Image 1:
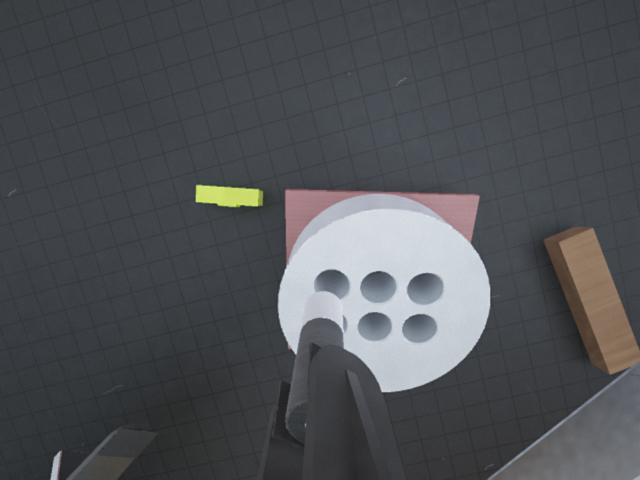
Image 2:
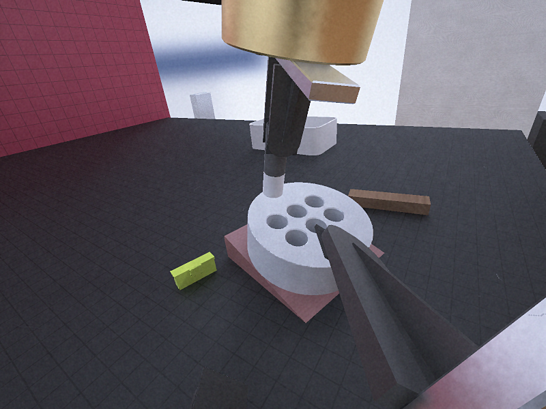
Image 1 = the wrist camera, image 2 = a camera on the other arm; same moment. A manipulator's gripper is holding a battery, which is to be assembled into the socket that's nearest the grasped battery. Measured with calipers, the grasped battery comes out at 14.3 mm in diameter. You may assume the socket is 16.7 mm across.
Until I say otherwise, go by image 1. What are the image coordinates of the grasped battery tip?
[323, 307]

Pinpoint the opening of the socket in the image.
[331, 286]

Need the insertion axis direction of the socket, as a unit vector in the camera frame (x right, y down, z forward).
[0.04, -0.34, 0.94]

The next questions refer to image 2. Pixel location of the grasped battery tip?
[272, 192]

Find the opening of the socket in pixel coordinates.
[277, 220]

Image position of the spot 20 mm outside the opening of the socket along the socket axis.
[279, 200]

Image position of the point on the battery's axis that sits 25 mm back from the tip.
[275, 161]

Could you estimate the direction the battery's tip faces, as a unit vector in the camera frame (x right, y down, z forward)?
[-0.07, 0.78, 0.63]

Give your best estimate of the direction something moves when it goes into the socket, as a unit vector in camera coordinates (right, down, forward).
[-0.07, 0.78, 0.62]

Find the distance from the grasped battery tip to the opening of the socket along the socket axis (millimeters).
26 mm

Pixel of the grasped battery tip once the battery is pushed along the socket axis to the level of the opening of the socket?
[270, 219]

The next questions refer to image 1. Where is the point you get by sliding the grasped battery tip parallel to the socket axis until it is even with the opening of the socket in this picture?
[325, 277]

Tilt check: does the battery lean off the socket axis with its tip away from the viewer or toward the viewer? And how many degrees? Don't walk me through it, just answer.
0 degrees

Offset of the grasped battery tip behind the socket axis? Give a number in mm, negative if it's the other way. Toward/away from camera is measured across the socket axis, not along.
-5

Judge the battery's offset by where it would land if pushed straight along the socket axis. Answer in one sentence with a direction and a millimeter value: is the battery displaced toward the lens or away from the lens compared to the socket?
It is displaced 5 mm toward the lens.

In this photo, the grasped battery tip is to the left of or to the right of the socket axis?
Left

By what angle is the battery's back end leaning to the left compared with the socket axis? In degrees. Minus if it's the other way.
0

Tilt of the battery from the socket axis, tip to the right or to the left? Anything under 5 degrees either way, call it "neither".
neither
